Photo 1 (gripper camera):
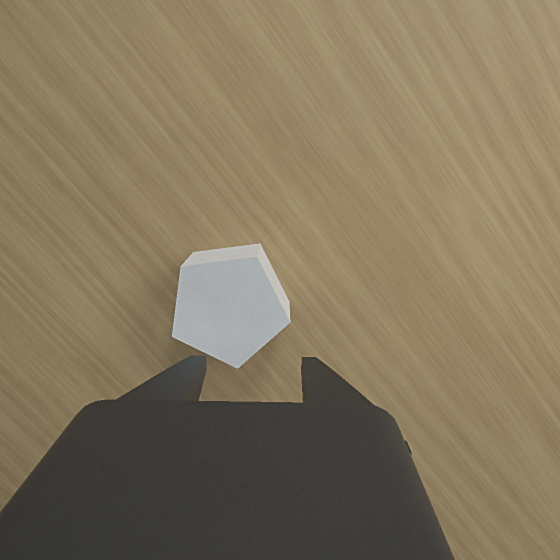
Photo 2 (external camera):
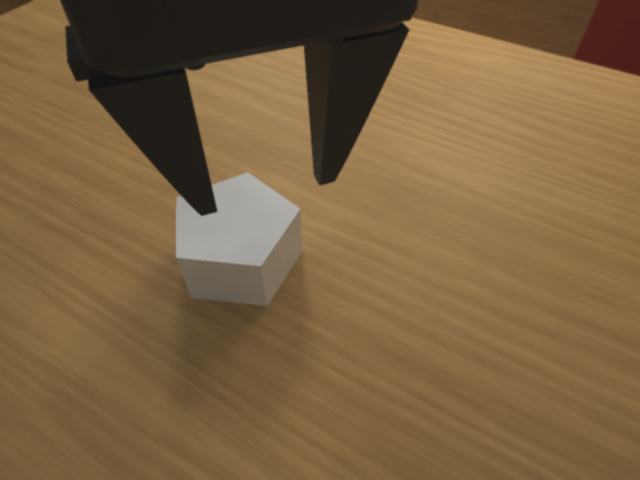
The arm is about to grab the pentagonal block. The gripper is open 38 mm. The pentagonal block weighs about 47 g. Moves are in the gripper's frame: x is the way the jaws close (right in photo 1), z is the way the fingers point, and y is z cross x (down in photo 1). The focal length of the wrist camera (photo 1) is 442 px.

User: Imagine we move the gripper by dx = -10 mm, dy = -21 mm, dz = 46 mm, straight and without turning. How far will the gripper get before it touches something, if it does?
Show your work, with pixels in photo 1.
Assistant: Path of the gripper's tip: [253, 363] to [238, 280]
Height above the table: 50 mm to 4 mm
After 25 mm, a finger hits the pentagonal block at [202, 312].
Answer: About 25 mm

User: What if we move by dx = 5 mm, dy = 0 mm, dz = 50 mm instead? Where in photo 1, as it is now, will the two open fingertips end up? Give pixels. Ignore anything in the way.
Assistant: [231, 317] and [306, 318]

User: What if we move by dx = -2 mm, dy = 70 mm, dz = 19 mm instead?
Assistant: [213, 473] and [291, 475]

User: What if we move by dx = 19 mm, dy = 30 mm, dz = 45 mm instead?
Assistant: [260, 375] and [333, 376]

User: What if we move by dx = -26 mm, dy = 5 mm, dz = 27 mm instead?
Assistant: [160, 344] and [243, 345]

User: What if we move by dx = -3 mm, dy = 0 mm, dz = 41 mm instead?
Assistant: [214, 323] and [292, 324]

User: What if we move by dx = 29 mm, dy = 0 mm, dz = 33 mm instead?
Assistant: [279, 331] and [359, 332]
